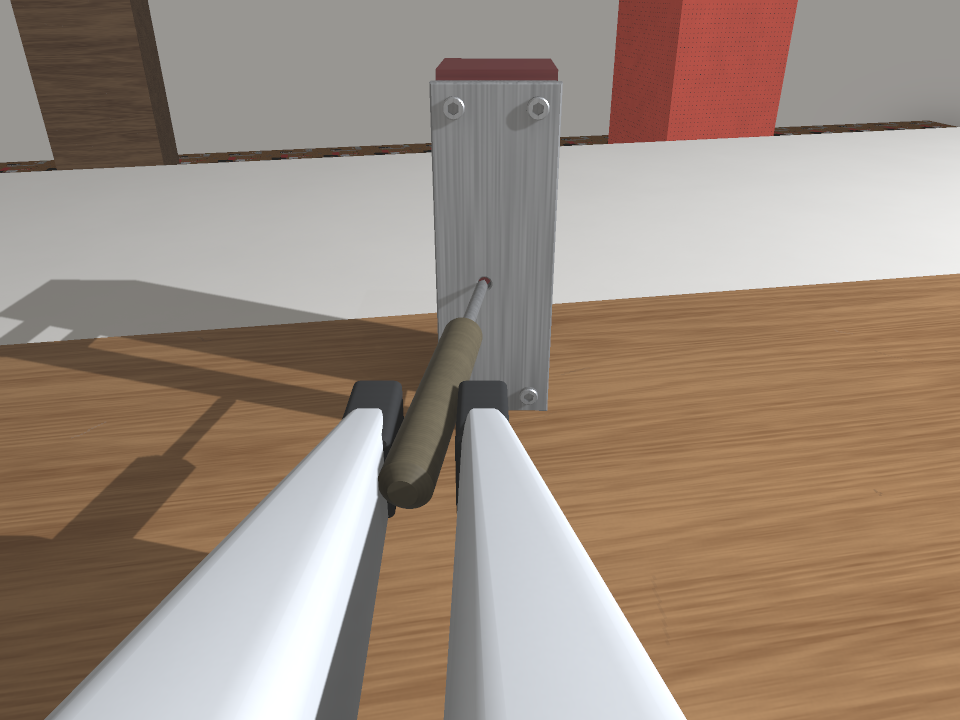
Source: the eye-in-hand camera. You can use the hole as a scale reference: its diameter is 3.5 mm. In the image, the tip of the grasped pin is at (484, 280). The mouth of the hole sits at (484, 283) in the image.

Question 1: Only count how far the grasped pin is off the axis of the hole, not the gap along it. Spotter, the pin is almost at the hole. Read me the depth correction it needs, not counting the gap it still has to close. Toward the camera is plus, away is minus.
-1.0 mm

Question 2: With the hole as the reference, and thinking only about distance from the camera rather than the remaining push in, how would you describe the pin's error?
Closer to the camera than the target

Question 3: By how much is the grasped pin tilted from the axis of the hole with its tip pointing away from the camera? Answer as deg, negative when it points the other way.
+1

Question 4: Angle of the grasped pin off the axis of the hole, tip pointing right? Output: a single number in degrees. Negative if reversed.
+6

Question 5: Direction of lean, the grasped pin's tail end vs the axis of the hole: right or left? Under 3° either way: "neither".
left

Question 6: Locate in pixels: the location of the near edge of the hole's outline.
(484, 277)

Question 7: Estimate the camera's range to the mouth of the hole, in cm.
18.6 cm

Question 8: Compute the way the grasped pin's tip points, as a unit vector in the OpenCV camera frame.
[0.13, -0.43, 0.89]

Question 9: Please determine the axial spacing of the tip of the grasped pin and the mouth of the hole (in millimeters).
0.2

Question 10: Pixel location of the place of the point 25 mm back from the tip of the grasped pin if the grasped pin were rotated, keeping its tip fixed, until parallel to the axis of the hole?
(481, 320)

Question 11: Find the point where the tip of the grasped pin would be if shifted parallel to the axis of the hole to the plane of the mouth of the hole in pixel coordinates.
(484, 280)
